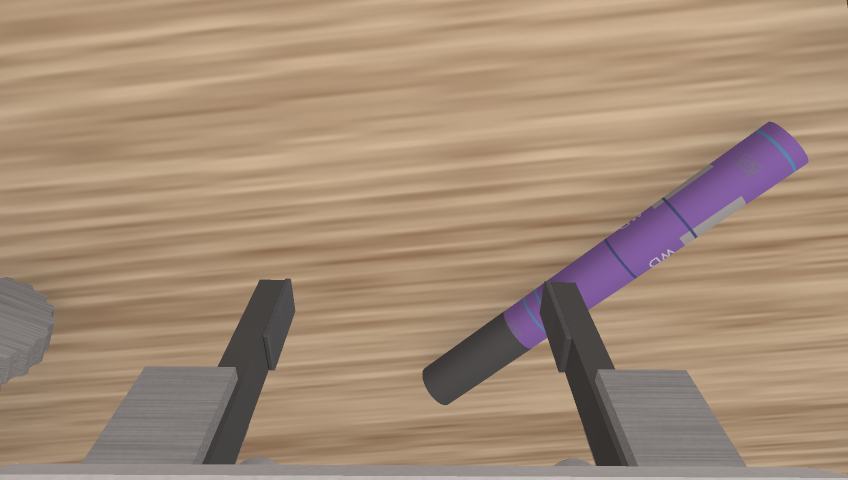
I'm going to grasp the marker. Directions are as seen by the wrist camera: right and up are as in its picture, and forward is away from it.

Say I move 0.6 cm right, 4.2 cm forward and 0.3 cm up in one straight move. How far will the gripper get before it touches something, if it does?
All the way

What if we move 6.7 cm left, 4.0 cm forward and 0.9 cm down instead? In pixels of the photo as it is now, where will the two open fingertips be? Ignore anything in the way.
(114, 309) and (301, 311)

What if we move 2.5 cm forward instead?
(315, 284) and (521, 286)
